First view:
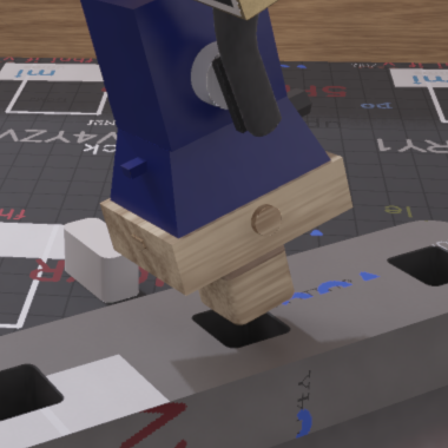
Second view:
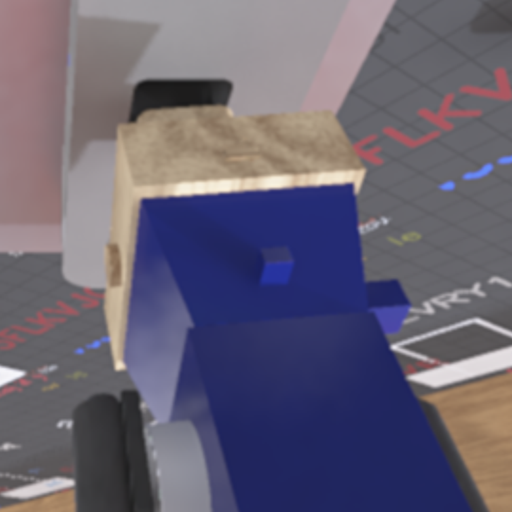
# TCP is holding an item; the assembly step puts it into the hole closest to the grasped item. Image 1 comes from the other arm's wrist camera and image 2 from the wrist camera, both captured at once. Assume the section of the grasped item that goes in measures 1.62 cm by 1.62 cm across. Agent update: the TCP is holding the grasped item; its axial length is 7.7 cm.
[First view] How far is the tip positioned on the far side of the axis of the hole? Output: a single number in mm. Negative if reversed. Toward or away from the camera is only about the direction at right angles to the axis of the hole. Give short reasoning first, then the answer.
The first view: tip at (247, 299), hole at (240, 323)
The second view: tip at (180, 141), hole at (178, 108)
Let g be the gap along the axis, d the offset away from the first view's camera, and s the offset to the right in the first view
s ≈ 1.5 mm
In the first view it looks 5.5 mm out along the axis: 0.87 g + 0.5 d = 5.5
In the second view it looks -0.4 mm across the axis (right is positive): 0.66 d - 0.75 s = -0.4
Solving: g = 5.7 mm, d = 1.1 mm
Answer: 1.1

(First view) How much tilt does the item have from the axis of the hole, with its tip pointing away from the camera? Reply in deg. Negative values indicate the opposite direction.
4

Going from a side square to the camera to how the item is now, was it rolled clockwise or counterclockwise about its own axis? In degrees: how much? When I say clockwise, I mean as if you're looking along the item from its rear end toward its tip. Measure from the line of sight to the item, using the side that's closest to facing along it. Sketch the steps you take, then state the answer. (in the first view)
Across its tip, its midline runs from (219, 314) to (275, 284)
Square to the camera, that would run from (214, 306) to (281, 291)
So it's rolled about 28° counterclockwise
Answer: counterclockwise, 28°

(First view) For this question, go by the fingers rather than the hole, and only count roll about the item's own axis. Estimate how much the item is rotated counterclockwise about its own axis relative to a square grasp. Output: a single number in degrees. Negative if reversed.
1

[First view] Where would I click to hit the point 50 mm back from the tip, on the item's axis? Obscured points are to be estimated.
(196, 98)

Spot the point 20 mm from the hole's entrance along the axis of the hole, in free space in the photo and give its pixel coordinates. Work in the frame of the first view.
(242, 243)

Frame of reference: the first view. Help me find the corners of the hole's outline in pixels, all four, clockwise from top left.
(189, 316), (249, 299), (292, 330), (231, 349)

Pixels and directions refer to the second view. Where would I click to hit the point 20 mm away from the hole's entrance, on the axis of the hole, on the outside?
(191, 207)

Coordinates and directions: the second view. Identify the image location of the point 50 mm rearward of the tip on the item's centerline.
(268, 404)

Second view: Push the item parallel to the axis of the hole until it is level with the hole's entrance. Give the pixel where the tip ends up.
(176, 114)

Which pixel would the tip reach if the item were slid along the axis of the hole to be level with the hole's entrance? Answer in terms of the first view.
(247, 321)

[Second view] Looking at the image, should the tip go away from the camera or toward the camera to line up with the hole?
toward

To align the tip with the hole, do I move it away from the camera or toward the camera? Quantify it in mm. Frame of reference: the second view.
toward, 1.7 mm
